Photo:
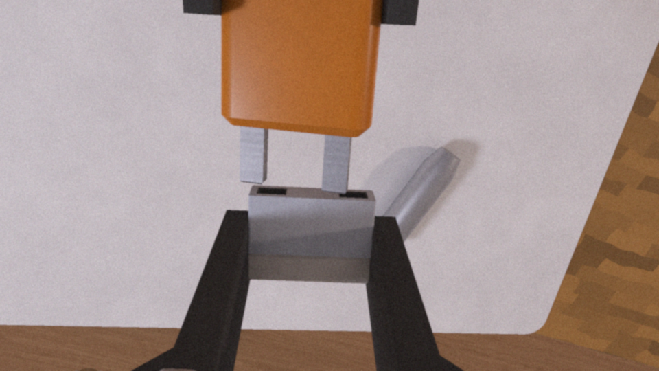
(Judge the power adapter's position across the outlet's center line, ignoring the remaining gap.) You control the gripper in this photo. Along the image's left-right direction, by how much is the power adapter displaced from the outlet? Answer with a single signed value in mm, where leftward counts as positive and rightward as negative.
+5 mm
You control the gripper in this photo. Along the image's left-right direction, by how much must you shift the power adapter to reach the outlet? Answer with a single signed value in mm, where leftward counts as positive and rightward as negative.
-5 mm
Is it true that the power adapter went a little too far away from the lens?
No
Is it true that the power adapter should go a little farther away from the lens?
Yes
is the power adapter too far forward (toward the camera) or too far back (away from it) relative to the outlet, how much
too far forward, 4 mm
